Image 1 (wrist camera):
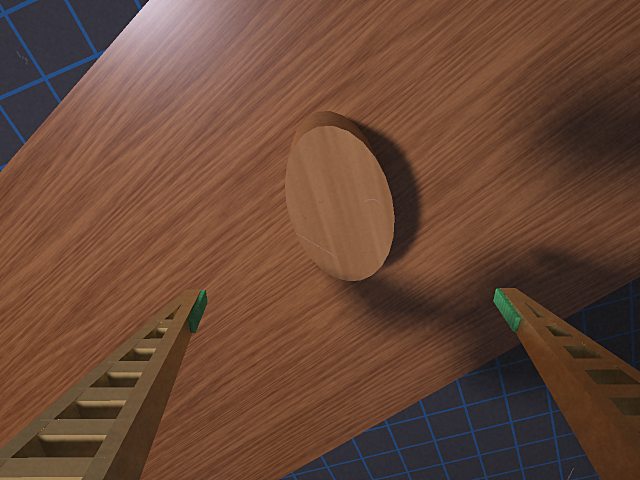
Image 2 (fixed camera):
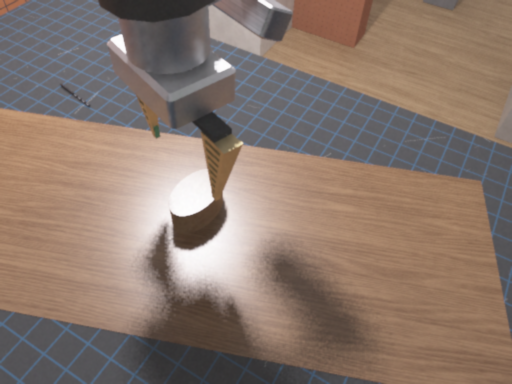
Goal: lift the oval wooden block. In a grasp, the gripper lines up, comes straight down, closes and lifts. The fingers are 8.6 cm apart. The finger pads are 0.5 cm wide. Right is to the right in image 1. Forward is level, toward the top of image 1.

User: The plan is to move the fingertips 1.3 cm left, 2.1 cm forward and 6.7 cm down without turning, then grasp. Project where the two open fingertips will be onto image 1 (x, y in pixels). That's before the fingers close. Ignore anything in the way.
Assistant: (206, 162) and (411, 161)

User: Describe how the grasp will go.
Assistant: It's held firmly, and lifts cleanly.

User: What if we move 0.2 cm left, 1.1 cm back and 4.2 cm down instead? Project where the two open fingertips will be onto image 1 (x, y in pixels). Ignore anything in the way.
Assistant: (230, 258) and (444, 257)

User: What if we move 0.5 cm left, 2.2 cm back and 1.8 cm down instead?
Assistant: (213, 318) and (450, 317)

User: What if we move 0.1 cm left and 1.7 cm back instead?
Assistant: (209, 341) and (479, 340)

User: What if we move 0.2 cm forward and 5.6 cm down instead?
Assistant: (237, 215) and (444, 214)

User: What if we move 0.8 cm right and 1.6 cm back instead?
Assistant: (239, 337) and (510, 336)

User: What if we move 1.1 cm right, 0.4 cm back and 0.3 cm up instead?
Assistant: (243, 312) and (532, 311)

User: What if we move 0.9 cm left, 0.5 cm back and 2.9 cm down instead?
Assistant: (204, 262) and (437, 261)

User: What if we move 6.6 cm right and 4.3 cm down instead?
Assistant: (402, 232) and (621, 231)
